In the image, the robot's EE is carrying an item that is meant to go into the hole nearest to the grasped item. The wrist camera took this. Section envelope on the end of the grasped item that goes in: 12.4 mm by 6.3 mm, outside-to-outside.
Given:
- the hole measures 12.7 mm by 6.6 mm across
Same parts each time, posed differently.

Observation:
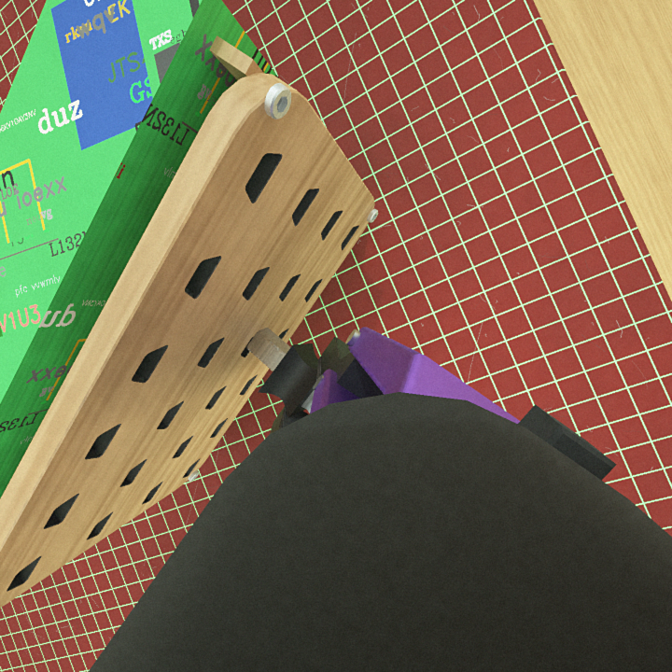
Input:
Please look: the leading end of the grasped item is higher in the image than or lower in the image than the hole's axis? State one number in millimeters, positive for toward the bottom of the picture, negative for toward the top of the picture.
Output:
-3
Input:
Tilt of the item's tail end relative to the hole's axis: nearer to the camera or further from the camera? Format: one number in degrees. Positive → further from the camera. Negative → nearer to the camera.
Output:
-2
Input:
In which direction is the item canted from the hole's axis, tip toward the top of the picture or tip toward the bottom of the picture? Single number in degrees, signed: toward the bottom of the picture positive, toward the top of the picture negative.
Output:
-1
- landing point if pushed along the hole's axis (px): (254, 338)
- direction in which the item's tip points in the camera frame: [-0.76, -0.62, 0.21]

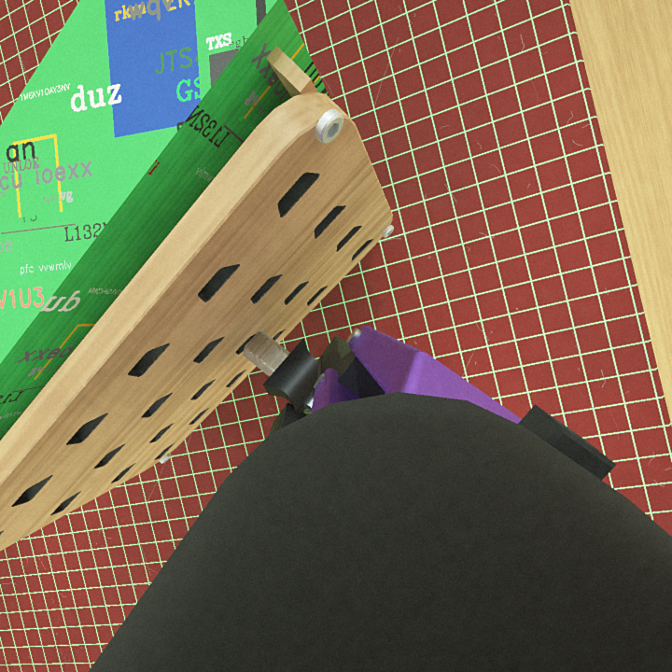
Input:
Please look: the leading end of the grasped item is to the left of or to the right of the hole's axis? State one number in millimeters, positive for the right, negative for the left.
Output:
2
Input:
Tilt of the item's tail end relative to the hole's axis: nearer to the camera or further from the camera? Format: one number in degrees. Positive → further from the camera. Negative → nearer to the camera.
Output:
-4
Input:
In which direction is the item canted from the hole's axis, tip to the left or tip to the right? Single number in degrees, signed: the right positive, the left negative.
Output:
-9
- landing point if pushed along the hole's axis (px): (250, 339)
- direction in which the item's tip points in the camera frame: [-0.78, -0.60, 0.16]
